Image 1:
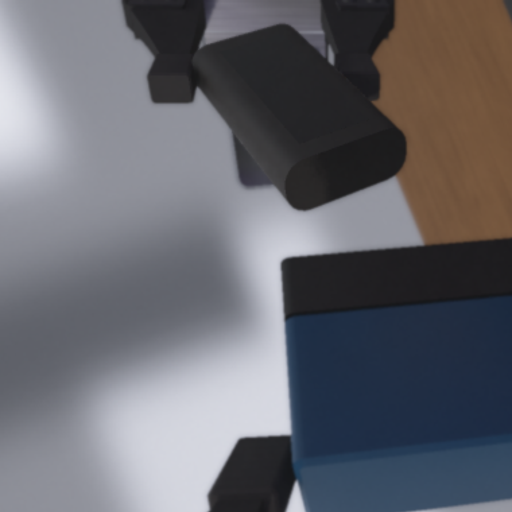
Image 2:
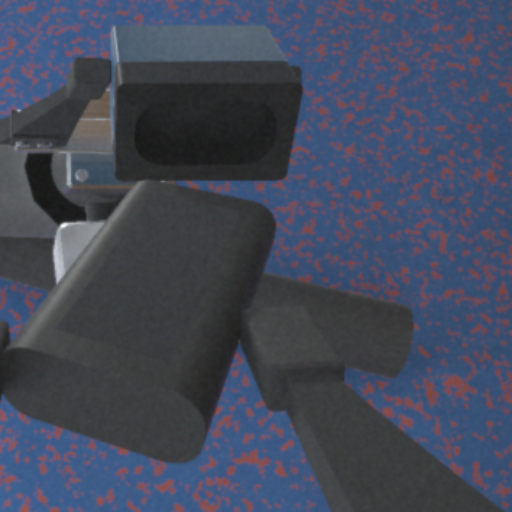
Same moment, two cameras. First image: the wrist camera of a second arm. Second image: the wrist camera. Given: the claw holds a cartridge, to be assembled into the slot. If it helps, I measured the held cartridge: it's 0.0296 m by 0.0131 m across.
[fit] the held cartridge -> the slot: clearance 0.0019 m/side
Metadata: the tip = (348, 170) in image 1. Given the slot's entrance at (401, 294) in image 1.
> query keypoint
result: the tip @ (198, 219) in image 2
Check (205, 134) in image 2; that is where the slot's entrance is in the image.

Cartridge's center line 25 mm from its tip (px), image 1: (297, 113)
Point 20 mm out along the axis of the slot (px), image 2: (219, 178)
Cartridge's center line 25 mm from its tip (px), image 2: (160, 288)
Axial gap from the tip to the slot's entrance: 35 mm
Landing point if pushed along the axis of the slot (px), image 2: (178, 134)
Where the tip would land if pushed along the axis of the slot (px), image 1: (367, 297)
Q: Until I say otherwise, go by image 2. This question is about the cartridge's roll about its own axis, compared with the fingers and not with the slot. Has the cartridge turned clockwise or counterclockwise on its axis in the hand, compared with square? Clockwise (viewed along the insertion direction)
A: Clockwise
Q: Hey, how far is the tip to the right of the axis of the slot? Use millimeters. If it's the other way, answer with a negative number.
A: -6
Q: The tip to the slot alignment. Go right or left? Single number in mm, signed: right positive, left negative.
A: 6
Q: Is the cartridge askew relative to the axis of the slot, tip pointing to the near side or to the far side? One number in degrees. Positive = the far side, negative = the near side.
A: 12.4
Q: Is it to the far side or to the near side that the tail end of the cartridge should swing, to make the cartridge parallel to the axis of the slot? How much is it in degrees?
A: 12.4 degrees to the far side
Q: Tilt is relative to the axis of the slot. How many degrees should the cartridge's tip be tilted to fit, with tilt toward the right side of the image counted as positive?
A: -20.0°
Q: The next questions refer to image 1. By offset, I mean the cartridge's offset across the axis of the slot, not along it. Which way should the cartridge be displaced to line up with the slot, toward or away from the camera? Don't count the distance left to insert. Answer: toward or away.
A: away
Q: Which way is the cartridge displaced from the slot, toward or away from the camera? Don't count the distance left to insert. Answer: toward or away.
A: toward
